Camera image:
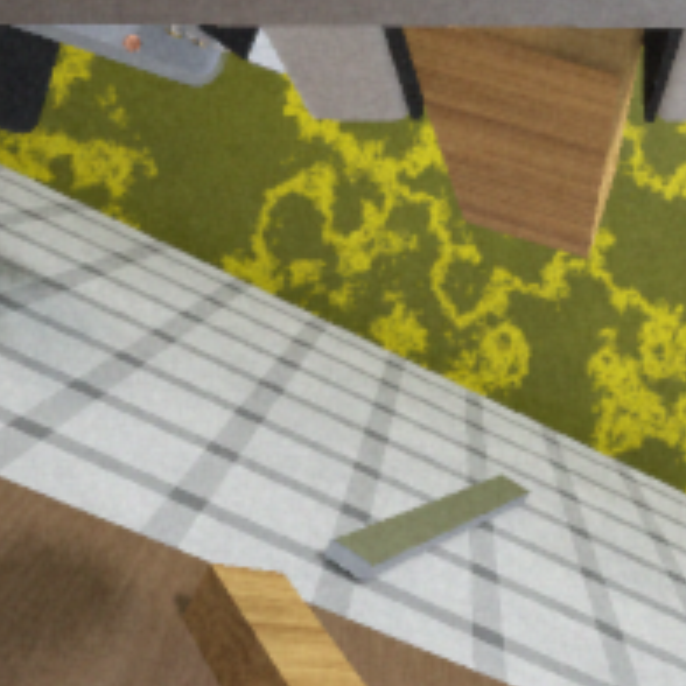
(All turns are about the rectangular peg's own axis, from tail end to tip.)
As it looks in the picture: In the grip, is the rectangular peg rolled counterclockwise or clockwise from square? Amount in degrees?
clockwise, 17 deg
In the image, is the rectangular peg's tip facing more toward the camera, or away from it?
away
